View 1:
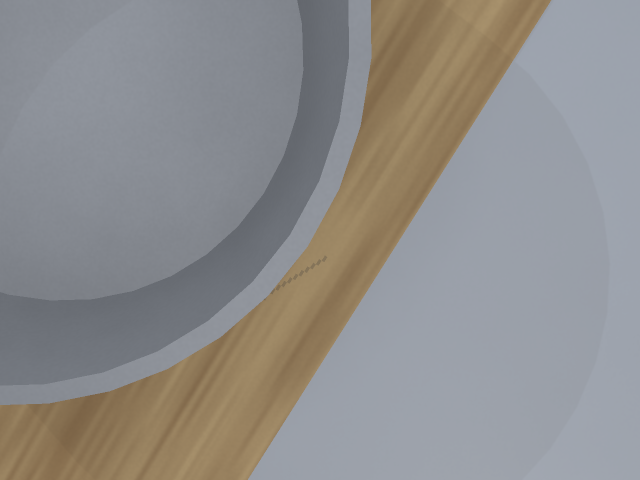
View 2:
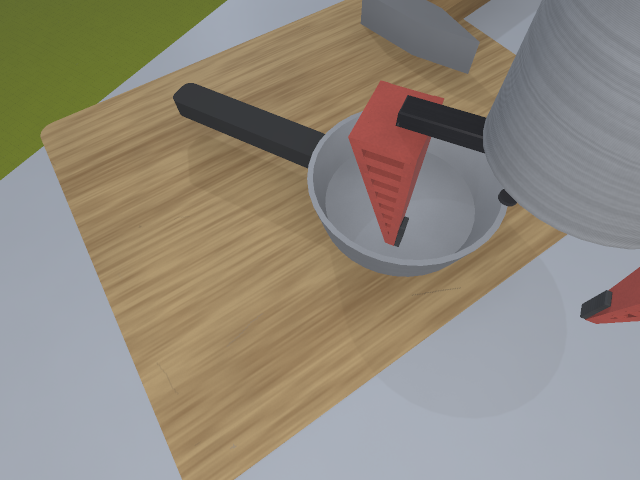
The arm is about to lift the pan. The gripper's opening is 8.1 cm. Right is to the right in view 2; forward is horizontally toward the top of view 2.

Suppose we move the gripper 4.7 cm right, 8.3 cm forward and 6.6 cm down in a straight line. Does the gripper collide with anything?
Yes.
